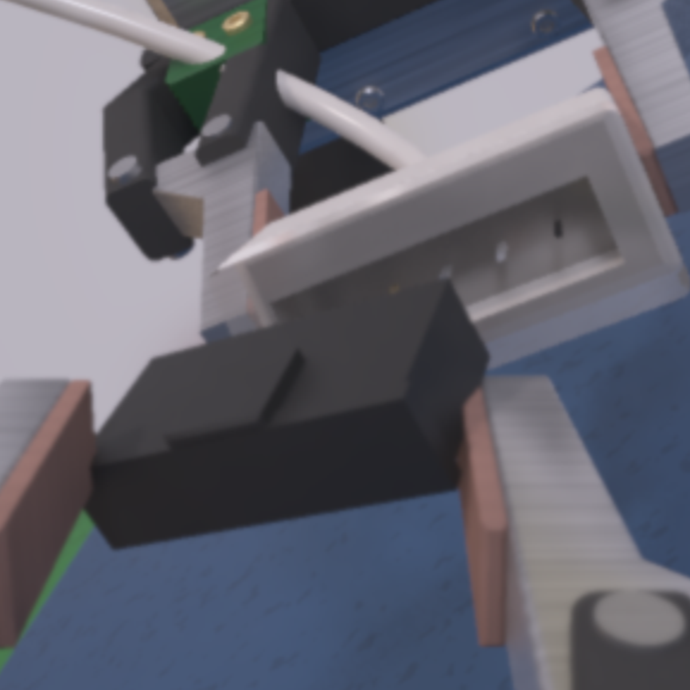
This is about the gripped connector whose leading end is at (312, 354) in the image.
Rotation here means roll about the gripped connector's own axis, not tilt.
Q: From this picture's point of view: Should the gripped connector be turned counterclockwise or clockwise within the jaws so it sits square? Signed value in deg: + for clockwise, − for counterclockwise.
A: 28
